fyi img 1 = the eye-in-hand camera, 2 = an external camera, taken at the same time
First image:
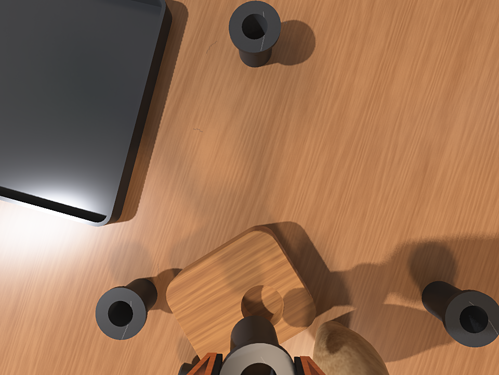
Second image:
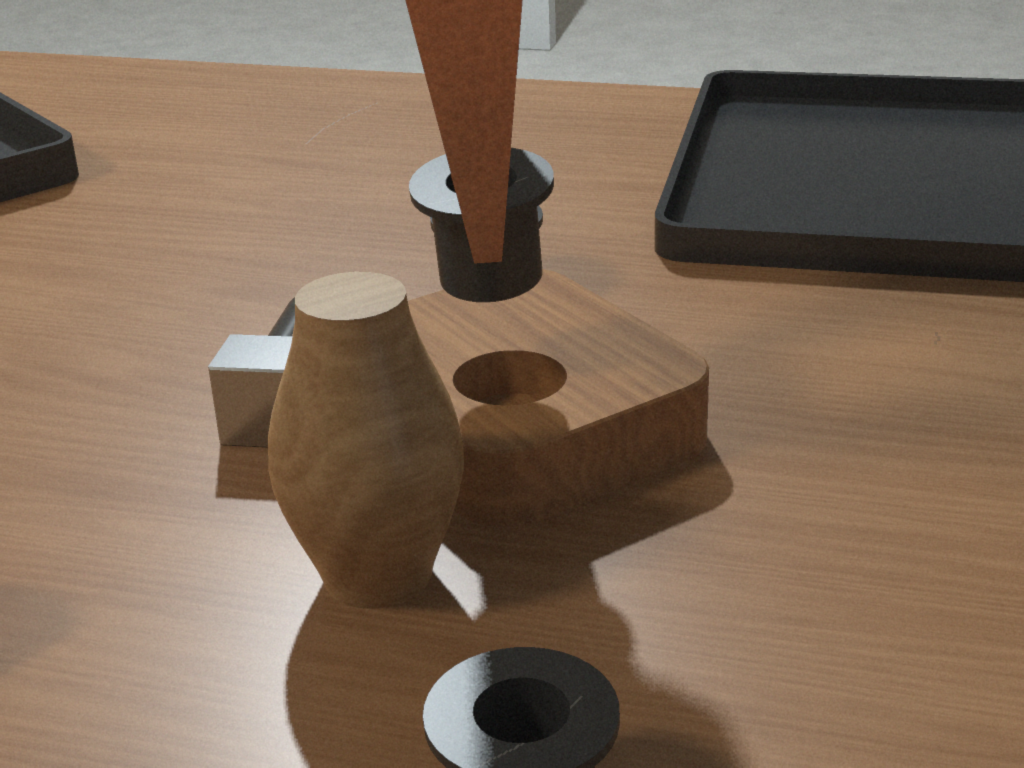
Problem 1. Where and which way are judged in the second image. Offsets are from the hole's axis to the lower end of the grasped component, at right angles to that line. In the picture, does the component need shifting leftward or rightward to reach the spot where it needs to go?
It needs shifting rightward.
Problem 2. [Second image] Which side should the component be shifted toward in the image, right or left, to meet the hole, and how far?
Right, 2.9 mm
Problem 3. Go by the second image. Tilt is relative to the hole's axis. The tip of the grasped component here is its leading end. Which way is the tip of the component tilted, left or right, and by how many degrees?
Right, 3 degrees
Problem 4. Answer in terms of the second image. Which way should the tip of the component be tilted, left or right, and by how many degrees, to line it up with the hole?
Left, 3 degrees
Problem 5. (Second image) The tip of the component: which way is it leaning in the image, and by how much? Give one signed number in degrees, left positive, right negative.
-3°
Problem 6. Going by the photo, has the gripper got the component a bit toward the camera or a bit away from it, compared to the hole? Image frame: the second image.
A bit away from the camera, 4.3 mm.
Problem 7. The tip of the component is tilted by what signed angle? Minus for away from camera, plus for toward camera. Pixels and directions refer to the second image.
-6°
